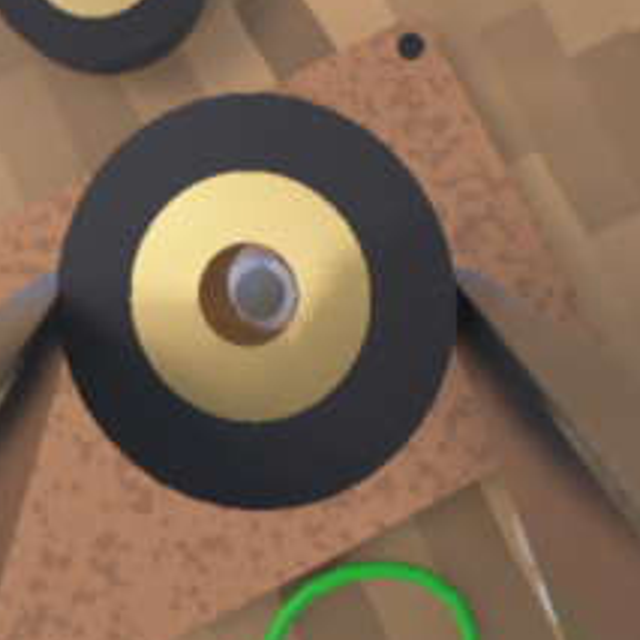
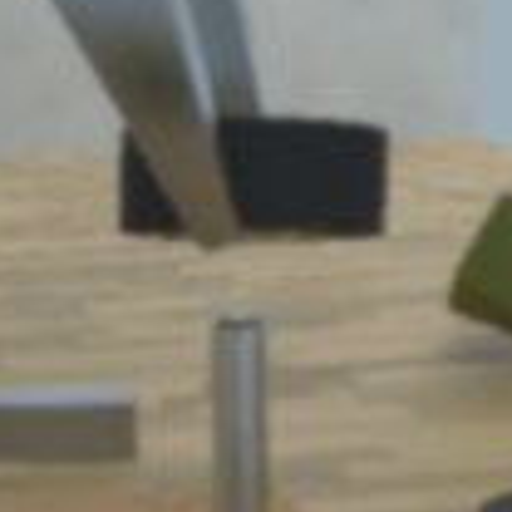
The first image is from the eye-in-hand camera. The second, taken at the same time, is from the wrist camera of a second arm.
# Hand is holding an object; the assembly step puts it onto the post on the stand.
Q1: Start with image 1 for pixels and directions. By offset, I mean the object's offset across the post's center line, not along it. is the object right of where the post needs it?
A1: yes
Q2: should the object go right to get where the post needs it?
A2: no
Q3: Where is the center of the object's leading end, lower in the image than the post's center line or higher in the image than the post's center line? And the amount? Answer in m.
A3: 0.002 m higher
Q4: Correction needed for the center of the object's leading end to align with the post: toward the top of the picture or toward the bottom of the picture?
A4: Down
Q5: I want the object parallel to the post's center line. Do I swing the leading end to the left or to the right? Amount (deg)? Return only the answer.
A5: 11° left
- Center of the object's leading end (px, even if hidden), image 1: (271, 283)
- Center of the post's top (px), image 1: (260, 293)
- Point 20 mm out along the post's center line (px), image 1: (264, 306)
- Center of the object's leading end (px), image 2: (251, 235)
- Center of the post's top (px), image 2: (239, 315)
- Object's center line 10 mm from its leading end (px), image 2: (252, 173)
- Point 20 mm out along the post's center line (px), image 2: (239, 193)
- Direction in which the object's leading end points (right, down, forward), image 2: [-0.02, 0.99, 0.11]
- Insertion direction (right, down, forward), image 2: [0.03, 0.96, 0.29]
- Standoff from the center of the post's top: 0.013 m
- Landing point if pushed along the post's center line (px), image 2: (251, 316)
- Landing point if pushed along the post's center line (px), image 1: (268, 277)
